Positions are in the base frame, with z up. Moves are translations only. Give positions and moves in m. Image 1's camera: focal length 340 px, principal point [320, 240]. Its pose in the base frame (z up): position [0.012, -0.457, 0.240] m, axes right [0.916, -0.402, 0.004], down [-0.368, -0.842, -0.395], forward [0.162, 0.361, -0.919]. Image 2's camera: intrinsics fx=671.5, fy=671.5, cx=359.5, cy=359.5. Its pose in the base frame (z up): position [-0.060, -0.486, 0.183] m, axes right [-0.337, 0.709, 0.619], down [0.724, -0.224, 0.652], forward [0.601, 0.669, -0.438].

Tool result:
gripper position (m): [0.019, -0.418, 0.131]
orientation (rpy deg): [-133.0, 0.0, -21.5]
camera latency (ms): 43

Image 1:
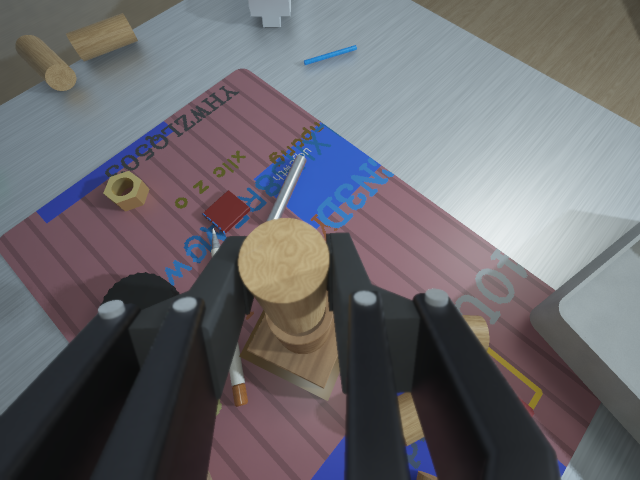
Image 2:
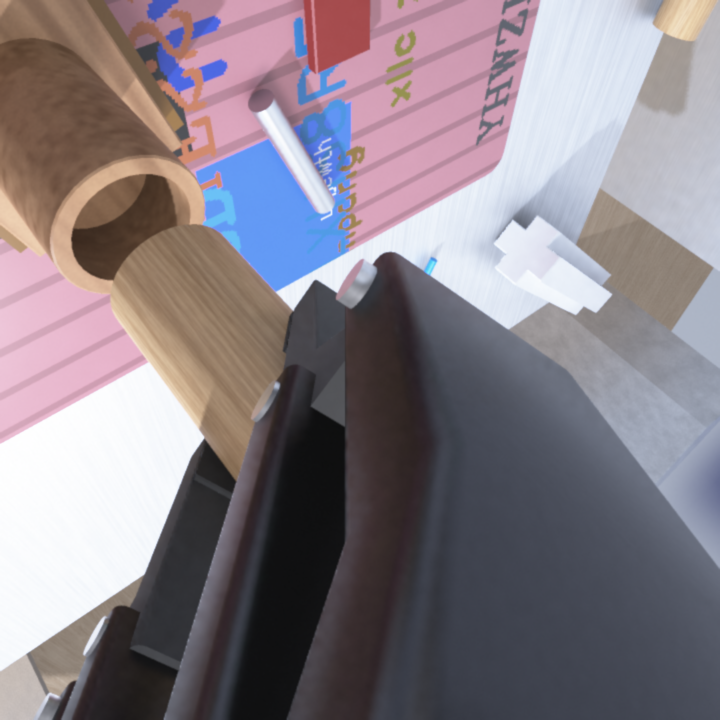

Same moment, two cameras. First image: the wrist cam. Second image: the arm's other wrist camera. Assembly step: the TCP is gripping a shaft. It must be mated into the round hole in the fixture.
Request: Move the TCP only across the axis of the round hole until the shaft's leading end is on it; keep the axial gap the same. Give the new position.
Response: [0.020, -0.417, 0.131]
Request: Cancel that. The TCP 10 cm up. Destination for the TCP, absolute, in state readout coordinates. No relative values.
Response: [0.019, -0.418, 0.231]
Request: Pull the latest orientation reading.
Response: [-133.0, 0.0, -21.5]
